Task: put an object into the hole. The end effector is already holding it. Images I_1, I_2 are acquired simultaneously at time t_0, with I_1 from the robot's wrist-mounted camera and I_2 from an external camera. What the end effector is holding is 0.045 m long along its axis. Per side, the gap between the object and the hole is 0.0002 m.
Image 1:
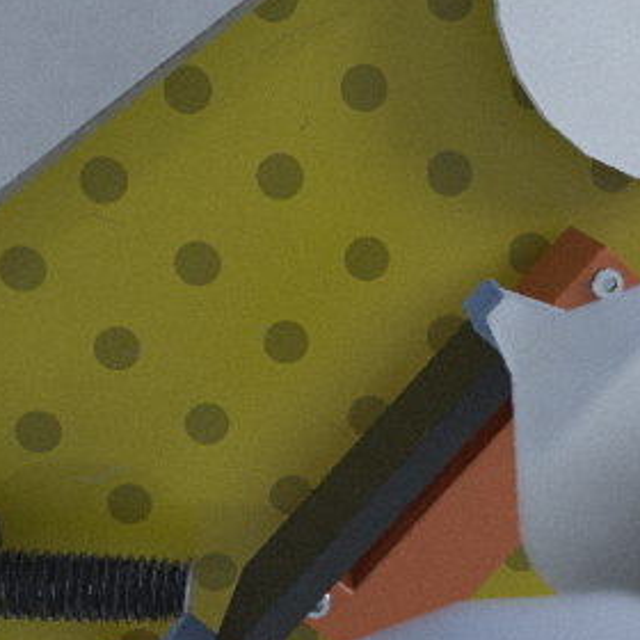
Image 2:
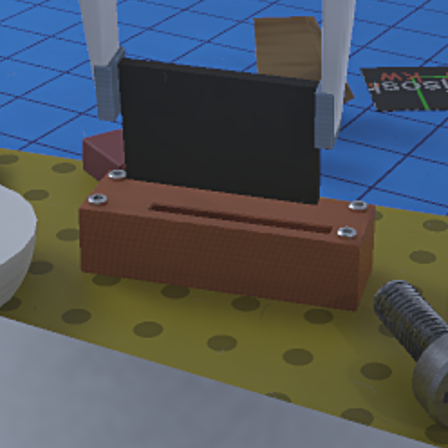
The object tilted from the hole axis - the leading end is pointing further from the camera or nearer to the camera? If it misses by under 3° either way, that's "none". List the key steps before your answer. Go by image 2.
If it were straight, the object would be seen about 63° from end-on
It's seen about 55° from end-on
Its back end leans 63 - 55 = 8° nearer to the camera, so its leading end points further from the camera
=> further
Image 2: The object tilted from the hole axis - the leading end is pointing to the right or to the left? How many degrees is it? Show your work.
Leading end at (222, 188)
30 mm back along its center line: (219, 112)
If it were straight, that would be at (222, 105)
The difference has a component of 2.7 px to the left
At about 3.1 px/mm, that's 2.7 / 3.1 = 0.9 mm
Its back end leans asin(0.9 / 30) = 2° that way, so its leading end points to the right
=> right, 2°
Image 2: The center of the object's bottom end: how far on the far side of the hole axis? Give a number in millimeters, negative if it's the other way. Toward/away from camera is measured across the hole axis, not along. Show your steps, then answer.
Image 2: leading end at (222, 188), hole at (239, 218)
Image 1: leading end at (367, 447), hole at (446, 475)
Let g be the gap along the axis, d the offset away from image 2's camera, and s the offset to the right in image 2
s ≈ -6.2 mm
In image 2 it looks 9.7 mm out along the axis: 0.88 g + 0.47 d = 9.7
In image 1 it looks -11.5 mm across the axis (right is positive): 0.67 d - 0.74 s = -11.5
Solving: g = 23.8 mm, d = -24.0 mm
=> -24.0
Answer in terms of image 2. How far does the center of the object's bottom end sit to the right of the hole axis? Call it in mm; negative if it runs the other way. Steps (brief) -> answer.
Leading end at (222, 188), hole at (239, 218)
Gap along the axis ≈ 23.7 mm
Pushed straight in, it lands at (221, 251)
Its miss has a component of 17.9 px to the left
Scale that way ≈ 2.88 px/mm
Offset = 17.9 / 2.88 = 6.2 mm
=> -6.2
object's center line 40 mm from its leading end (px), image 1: (358, 526)
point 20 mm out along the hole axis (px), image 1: (463, 515)
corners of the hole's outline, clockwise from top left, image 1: (543, 352), (560, 367), (353, 593), (335, 580)
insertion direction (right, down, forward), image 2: [-0.02, 0.91, 0.41]
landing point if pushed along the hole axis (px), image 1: (357, 405)
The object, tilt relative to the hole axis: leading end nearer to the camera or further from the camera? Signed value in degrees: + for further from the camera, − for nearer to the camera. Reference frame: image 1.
7
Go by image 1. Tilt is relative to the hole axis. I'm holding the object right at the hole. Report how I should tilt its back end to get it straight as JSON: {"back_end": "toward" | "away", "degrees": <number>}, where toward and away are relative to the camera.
{"back_end": "away", "degrees": 7}
